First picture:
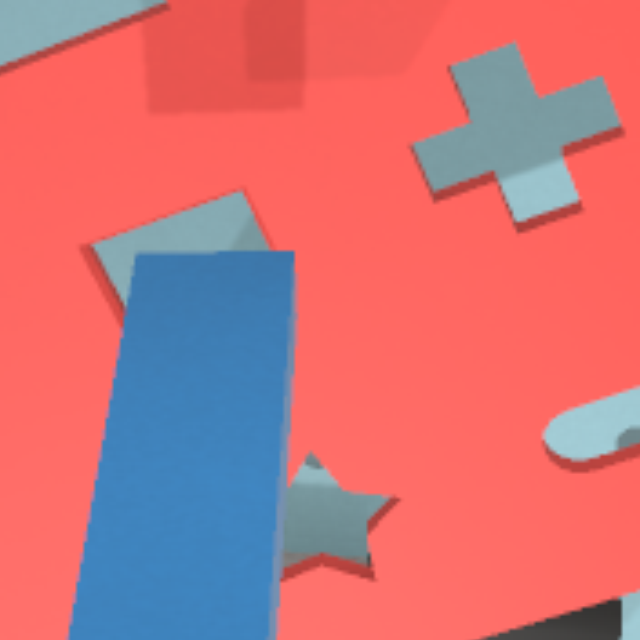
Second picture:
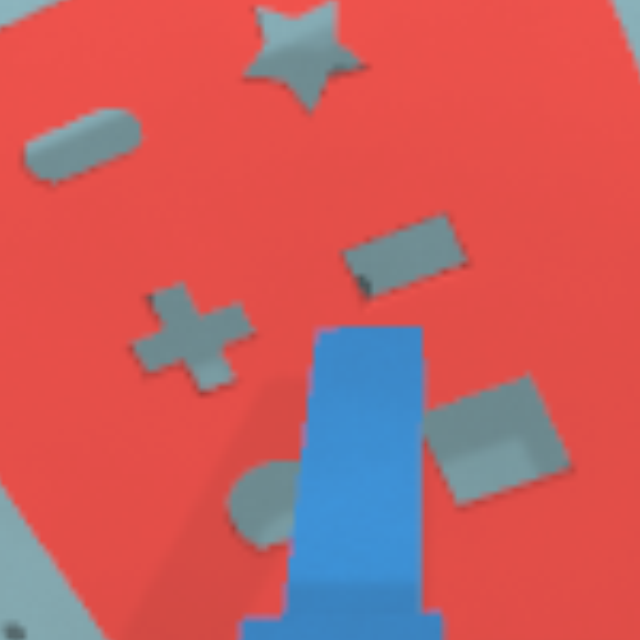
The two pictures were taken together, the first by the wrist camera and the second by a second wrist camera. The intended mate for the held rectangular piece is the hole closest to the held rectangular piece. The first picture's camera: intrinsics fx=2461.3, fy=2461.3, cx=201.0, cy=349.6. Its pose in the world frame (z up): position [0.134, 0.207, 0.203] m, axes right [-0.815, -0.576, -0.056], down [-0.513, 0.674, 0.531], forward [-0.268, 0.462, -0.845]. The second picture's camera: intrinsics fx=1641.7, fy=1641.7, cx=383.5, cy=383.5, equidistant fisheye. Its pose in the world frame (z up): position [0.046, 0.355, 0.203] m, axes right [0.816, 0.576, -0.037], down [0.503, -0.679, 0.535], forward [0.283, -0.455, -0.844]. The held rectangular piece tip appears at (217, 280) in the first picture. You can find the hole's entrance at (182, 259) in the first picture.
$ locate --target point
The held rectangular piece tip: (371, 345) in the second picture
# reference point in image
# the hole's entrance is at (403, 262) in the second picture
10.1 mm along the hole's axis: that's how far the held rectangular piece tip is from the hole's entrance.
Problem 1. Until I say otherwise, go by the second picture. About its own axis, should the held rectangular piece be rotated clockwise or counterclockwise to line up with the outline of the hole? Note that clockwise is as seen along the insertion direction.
counterclockwise
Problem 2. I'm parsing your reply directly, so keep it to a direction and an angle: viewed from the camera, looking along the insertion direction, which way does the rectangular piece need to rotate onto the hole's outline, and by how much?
counterclockwise 21°
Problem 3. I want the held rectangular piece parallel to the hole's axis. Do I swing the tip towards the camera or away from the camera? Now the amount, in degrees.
0°
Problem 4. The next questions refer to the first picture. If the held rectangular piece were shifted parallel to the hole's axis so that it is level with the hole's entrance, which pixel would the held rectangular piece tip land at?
(224, 208)
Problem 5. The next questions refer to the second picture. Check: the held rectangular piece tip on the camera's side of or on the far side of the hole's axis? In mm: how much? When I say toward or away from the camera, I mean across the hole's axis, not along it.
far side, 4.5 mm
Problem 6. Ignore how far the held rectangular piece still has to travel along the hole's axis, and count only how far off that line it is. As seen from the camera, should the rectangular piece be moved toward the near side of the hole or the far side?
near
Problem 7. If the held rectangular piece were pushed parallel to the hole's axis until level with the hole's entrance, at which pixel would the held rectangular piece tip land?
(375, 297)
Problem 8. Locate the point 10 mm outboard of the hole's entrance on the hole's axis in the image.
(401, 308)
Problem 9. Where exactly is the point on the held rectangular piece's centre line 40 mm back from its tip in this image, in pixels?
(355, 596)
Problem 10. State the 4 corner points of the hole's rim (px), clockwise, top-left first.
(338, 256), (444, 216), (468, 268), (364, 306)
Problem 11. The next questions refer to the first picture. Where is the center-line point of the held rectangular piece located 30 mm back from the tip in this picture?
(186, 543)
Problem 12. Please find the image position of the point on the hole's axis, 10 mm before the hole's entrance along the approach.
(173, 332)
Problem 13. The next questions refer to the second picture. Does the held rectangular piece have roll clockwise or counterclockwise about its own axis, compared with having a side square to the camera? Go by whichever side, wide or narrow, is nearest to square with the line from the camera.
counterclockwise
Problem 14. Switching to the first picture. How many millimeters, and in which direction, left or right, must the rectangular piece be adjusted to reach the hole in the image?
2.6 mm, left
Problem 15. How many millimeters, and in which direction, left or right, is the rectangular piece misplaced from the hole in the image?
2.6 mm, right
